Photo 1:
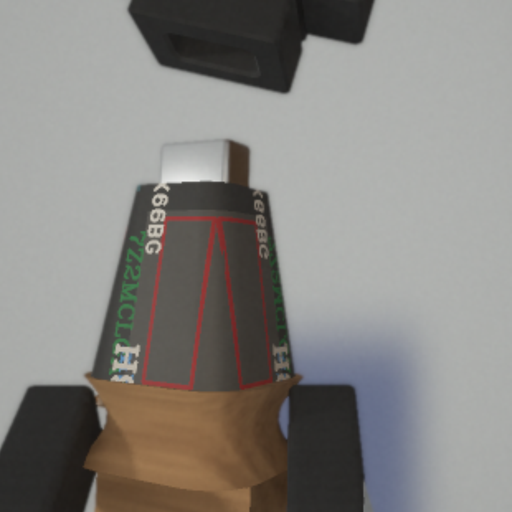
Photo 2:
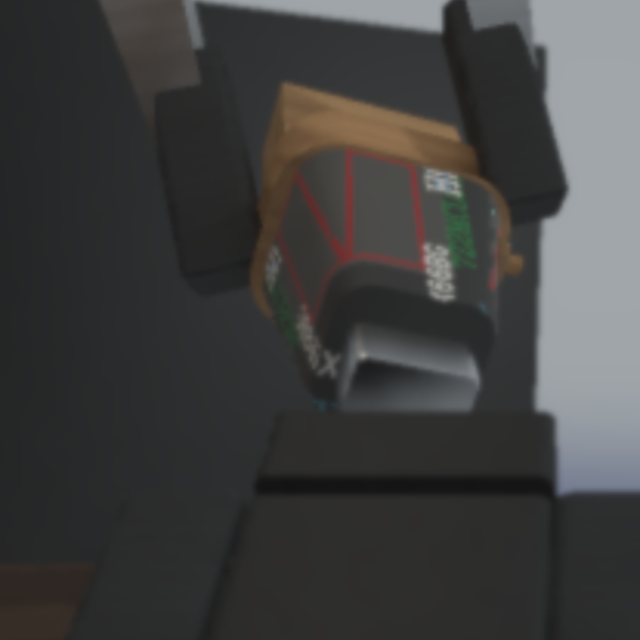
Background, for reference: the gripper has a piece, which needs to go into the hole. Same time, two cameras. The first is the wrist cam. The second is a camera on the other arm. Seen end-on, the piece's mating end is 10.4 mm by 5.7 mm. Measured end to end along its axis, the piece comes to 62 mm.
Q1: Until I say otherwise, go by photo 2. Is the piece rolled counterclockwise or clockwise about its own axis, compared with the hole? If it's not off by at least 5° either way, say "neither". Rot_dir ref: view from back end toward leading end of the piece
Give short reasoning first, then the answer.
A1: Across its leading end, its midline runs from [348, 385] to [469, 408]
Matched to the hole, that would run from [346, 405] to [472, 388]
So it's rolled about 21° counterclockwise
Answer: counterclockwise
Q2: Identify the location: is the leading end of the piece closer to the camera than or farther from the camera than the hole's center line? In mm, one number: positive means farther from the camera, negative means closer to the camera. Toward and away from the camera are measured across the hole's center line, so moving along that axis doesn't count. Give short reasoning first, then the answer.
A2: Photo 2: leading end at [410, 396], hole at [422, 483]
Photo 1: leading end at [205, 145], hole at [212, 55]
Let g be the gap along the axis, d the offset away from photo 2's camera, and s the offset to the right in photo 2
s ≈ -2.0 mm
In photo 2 it looks 6.5 mm out along the axis: 0.71 g - 0.7 d - 0.01 s = 6.5
In photo 1 it looks 10.5 mm out along the axis: 0.92 g + 0.34 d + 0.21 s = 10.5
Solving: g = 11.1 mm, d = 2.0 mm
Answer: 2.0
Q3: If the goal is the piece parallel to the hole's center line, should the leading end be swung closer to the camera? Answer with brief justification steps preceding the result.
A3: Leading end at [410, 396]
50 mm back along its center line: [367, 174]
If it were straight, that would be at [464, 100]
The difference has a component of 80.6 px farther from the camera
At about 7.6 px/mm, that's 80.6 / 7.6 = 10.6 mm
Its back end leans asin(10.6 / 50) = 12° that way, so its leading end points closer to the camera
Answer: no
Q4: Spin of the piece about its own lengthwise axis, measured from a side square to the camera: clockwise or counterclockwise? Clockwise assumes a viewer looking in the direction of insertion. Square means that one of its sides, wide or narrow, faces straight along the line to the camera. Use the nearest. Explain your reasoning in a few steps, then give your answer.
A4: Across its leading end, its midline runs from [348, 385] to [469, 408]
Square to the camera, that would run from [347, 410] to [471, 383]
So it's rolled about 26° counterclockwise
Answer: counterclockwise
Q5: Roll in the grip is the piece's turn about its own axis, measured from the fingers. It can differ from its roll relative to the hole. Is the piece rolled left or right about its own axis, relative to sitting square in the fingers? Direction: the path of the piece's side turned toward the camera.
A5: right
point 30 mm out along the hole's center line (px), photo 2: [460, 245]
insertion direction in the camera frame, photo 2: [0.00, 0.53, -0.85]
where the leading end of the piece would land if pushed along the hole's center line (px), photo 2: [391, 500]
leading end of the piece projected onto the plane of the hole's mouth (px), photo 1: [232, 65]
